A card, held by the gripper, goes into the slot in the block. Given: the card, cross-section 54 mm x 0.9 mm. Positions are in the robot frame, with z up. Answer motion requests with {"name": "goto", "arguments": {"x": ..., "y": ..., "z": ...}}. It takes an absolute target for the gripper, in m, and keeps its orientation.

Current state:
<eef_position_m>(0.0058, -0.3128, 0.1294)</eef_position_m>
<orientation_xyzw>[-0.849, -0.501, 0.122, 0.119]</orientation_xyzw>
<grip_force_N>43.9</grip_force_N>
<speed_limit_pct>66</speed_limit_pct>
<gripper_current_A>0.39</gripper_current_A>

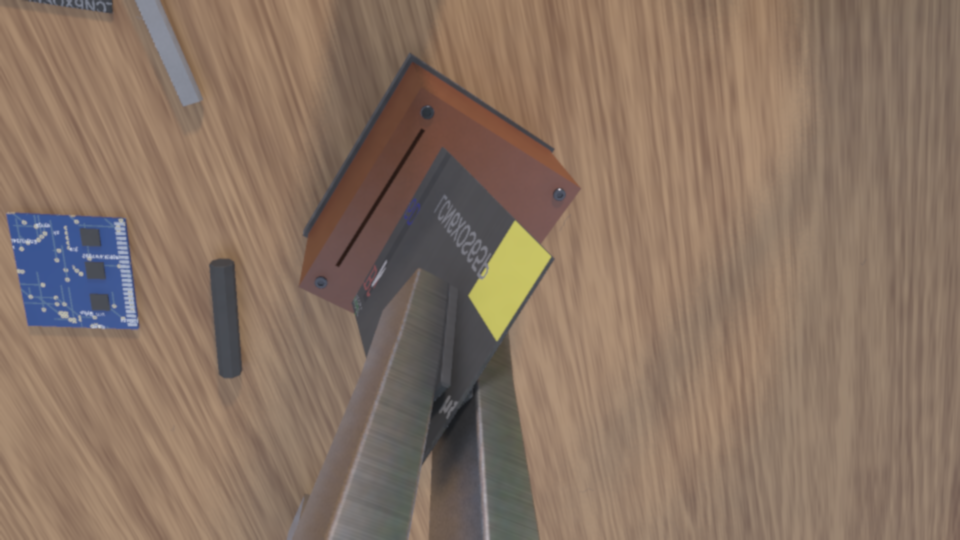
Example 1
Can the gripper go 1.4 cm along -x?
{"name": "goto", "arguments": {"x": -0.0082, "y": -0.3128, "z": 0.1294}}
